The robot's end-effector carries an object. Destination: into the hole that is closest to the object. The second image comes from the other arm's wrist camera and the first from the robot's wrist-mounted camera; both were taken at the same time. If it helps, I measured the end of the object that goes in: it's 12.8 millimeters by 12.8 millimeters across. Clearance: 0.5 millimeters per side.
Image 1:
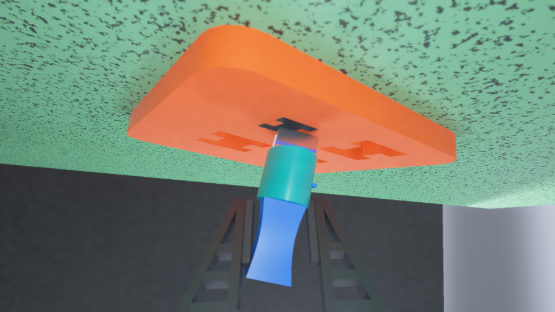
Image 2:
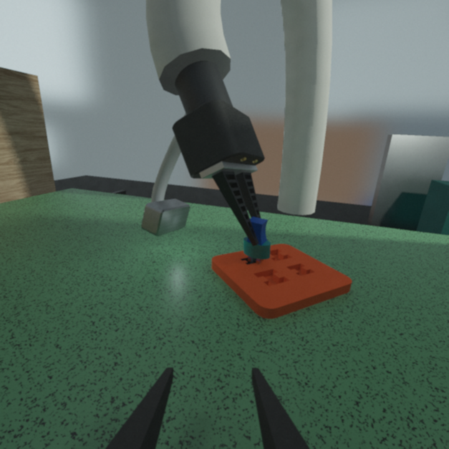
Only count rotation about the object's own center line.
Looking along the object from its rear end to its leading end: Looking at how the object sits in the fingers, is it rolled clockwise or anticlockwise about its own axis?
clockwise

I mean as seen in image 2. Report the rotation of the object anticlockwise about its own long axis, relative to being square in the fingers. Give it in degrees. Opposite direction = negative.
-8

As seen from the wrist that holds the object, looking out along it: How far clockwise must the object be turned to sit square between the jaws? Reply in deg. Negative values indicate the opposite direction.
-8
